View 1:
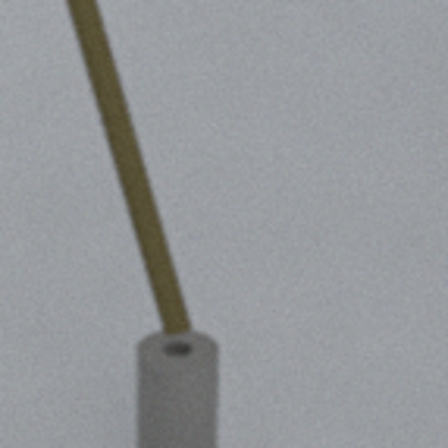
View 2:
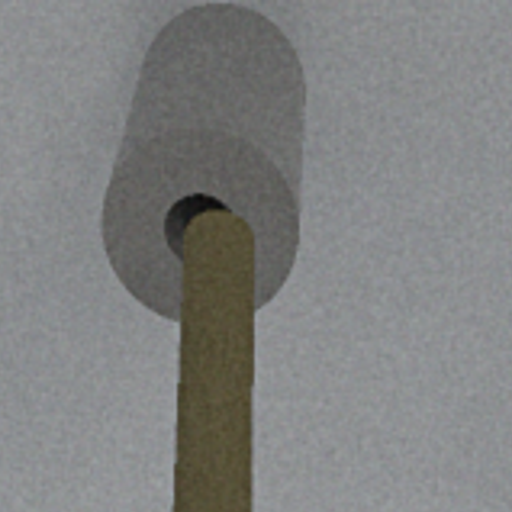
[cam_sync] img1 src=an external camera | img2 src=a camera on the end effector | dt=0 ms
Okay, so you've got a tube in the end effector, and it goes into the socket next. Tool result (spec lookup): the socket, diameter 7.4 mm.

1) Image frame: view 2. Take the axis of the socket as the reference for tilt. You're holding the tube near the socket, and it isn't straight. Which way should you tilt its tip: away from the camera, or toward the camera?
away

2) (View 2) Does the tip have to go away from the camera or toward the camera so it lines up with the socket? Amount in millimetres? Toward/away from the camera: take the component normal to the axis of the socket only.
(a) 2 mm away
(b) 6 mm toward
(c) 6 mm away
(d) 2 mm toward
a

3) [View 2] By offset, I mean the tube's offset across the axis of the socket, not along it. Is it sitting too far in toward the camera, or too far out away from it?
Too far in toward the camera

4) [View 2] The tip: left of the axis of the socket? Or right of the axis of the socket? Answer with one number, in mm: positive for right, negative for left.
2
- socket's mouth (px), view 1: [177, 349]
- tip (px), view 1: [178, 330]
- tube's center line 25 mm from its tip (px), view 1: [149, 233]
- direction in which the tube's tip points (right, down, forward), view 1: [0.26, 0.89, 0.39]
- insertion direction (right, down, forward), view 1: [-0.02, 0.84, 0.54]
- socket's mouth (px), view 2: [200, 230]
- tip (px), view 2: [219, 240]
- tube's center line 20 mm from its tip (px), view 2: [215, 386]
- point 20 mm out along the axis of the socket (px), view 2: [187, 311]
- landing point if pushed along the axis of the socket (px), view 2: [222, 214]
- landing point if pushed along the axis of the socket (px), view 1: [177, 355]
